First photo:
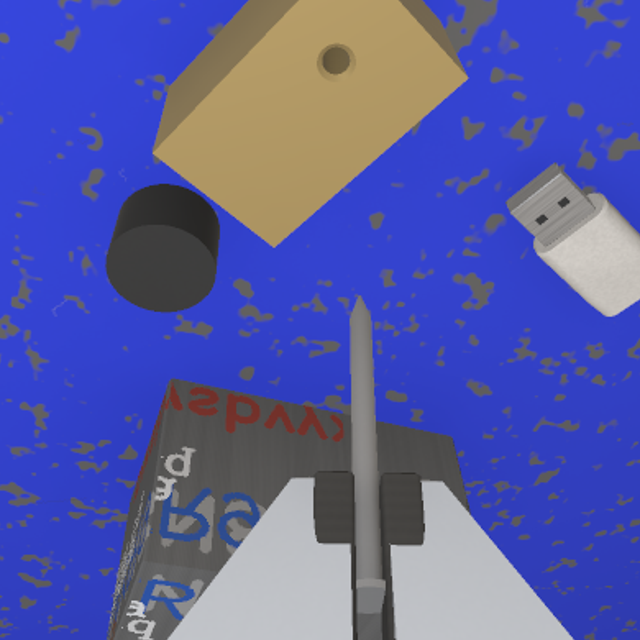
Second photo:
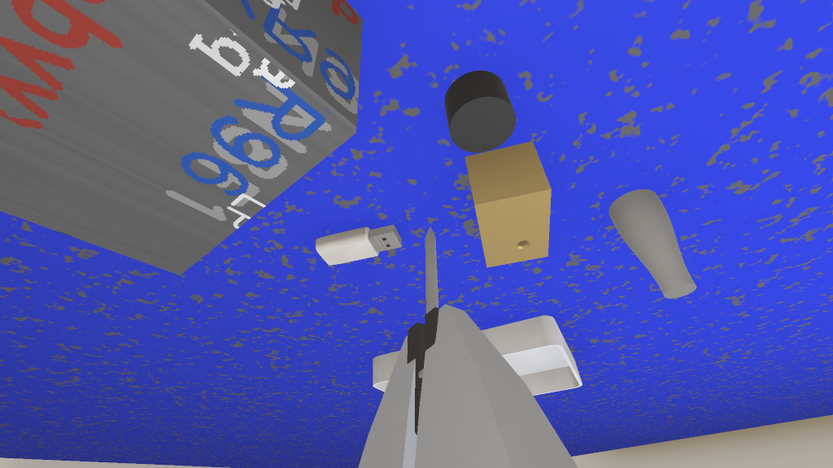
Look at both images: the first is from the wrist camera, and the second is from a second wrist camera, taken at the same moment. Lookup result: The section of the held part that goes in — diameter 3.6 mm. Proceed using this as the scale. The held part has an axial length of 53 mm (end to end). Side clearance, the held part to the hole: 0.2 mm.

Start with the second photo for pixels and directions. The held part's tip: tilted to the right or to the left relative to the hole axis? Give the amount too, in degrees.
right, 2 deg
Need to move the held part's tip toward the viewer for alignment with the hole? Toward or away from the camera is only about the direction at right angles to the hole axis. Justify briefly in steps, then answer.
The second photo: tip at x=430, y=227, hole at x=523, y=244
The first photo: tip at x=359, y=296, hole at x=336, y=63
Let g be the gap along the axis, d the offset away from the second photo's camera, and s the offset to the right in the second photo
s ≈ -31.7 mm
In the second photo it looks -13.9 mm out along the axis: 0.83 g + 0.55 d + 0.07 s = -13.9
In the first photo it looks -2.8 mm across the axis (right is positive): 0.82 d - 0.57 s = -2.8
Solving: g = 2.8 mm, d = -25.5 mm
Answer: no
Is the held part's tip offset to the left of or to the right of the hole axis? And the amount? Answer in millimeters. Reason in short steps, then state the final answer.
Tip at x=430, y=227, hole at x=523, y=244
Gap along the axis ≈ 2.4 mm
Pushed straight in, it lands at x=429, y=222
Its miss has a component of 86.9 px to the left
Scale that way ≈ 2.74 px/mm
Offset = 86.9 / 2.74 = 31.7 mm
Answer: left, 31.7 mm
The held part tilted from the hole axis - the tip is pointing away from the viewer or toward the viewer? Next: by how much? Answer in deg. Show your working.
If it were straight, the held part would be seen about 51° from end-on
It's seen about 45° from end-on
Its rear end leans 51 - 45 = 6° toward the viewer, so its tip points away from the viewer
Answer: away, 6 deg
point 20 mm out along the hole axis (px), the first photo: x=347, y=126
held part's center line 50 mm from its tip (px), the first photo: x=368, y=575
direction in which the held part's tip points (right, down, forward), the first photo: [0.01, -0.72, 0.70]
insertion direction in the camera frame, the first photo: [-0.06, -0.63, 0.77]
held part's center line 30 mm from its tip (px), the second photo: x=432, y=299
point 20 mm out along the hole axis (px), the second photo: x=536, y=290
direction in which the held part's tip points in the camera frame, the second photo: [0.01, -0.72, 0.70]
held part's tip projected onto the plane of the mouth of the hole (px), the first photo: x=358, y=288
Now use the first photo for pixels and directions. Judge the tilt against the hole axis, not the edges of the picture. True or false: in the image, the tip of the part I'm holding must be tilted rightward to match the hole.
False
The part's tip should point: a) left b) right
a
